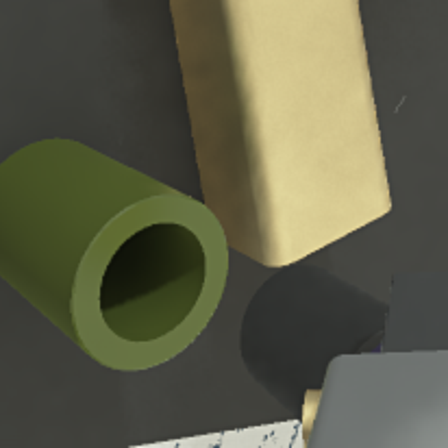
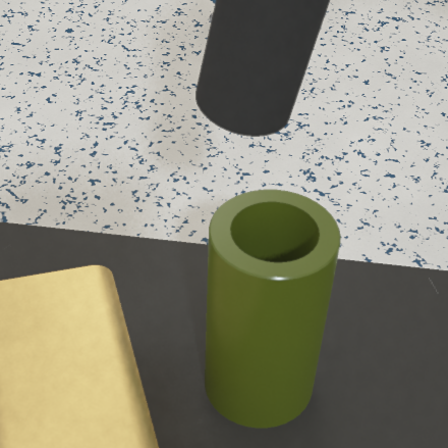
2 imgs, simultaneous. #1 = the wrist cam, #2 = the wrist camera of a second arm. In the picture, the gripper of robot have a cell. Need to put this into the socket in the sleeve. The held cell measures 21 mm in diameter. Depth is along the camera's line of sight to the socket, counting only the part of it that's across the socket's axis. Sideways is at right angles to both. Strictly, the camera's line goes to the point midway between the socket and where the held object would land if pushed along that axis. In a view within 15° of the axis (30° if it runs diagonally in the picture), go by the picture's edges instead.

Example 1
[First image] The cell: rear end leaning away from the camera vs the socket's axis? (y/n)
No
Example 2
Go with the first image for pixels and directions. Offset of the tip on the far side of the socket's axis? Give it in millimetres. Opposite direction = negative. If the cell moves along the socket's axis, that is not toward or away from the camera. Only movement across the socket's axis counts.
+7.7
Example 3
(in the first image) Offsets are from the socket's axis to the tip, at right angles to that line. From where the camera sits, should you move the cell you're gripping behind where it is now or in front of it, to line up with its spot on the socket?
In front
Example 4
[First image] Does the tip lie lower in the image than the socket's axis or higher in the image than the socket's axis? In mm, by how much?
Higher, 6.2 mm
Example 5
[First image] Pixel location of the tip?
(295, 326)
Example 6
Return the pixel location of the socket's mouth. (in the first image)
(154, 281)
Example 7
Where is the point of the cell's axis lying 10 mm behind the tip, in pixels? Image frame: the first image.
(318, 342)
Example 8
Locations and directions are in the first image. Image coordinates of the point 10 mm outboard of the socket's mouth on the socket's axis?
(176, 296)
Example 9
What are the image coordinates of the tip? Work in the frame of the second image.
(242, 104)
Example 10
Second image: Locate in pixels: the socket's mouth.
(274, 231)
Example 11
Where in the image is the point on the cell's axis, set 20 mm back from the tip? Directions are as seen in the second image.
(265, 23)
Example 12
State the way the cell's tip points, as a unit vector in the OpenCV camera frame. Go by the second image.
[-0.22, 0.60, 0.76]
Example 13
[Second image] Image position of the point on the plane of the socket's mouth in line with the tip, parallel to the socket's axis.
(235, 231)
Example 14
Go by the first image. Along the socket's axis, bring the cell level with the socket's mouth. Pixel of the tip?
(200, 269)
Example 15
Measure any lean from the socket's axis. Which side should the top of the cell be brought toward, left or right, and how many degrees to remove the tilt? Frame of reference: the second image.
Left, 10°
